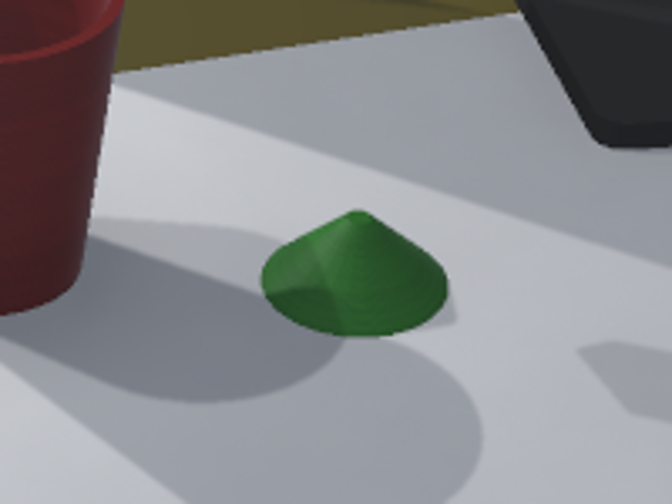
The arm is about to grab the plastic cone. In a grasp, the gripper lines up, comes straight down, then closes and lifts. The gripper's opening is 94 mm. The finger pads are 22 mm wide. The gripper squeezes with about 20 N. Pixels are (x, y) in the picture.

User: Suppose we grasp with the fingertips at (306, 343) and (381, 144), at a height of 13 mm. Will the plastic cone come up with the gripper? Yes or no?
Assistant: No
